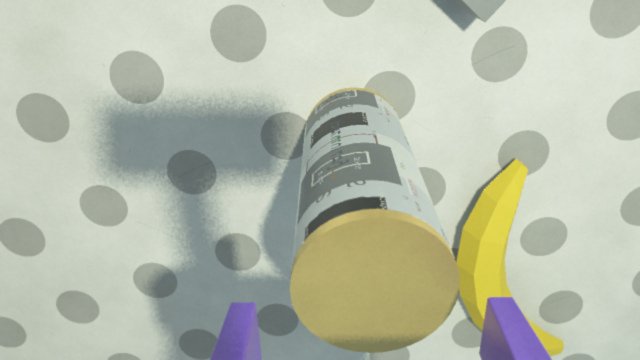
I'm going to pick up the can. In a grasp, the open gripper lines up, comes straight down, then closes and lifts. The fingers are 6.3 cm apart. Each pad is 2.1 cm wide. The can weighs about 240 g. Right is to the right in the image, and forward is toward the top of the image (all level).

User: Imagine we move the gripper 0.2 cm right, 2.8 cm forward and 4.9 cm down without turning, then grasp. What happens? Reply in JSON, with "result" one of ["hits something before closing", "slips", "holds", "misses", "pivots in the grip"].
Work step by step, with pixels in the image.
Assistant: Open fingertips: (278, 168) and (461, 164)
Their height above the table: 10.2 cm
Way in: clear.
The fingers overlap it by 3.2 cm from their tips.
They meet a corner or a slope.
That's too steep for friction to hold.
Answer: {"result": "slips"}
